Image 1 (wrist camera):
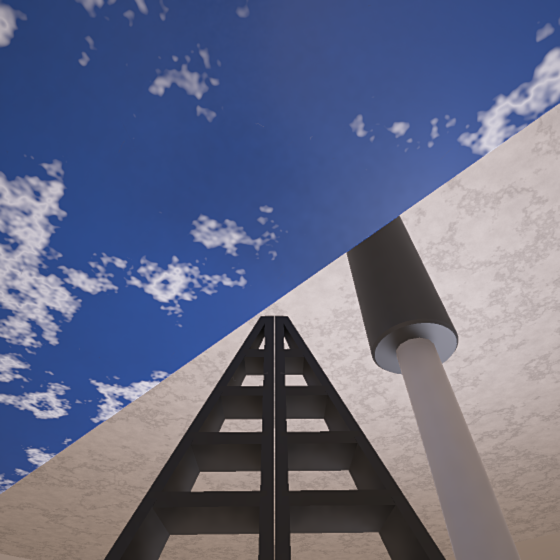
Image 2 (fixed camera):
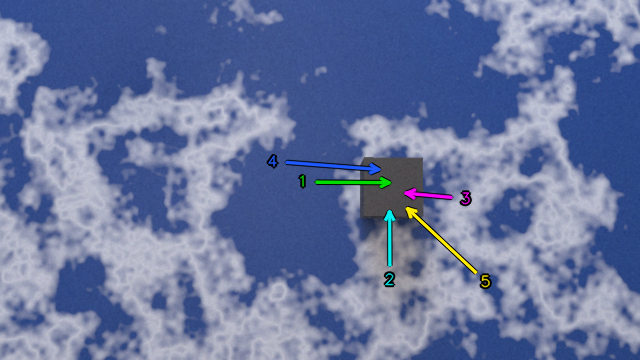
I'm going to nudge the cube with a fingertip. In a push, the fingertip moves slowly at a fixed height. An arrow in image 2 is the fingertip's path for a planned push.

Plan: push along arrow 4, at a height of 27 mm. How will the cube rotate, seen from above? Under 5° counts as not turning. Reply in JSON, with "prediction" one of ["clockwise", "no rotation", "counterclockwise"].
{"prediction": "clockwise"}
